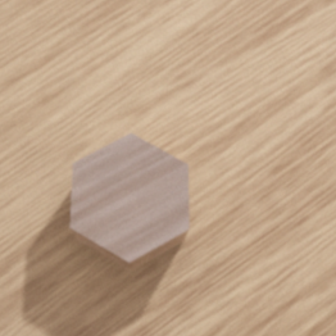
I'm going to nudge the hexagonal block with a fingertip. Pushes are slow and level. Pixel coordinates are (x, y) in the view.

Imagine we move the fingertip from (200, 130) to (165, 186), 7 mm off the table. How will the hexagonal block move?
It slides, and turns clockwise by about 10° (seen from above).
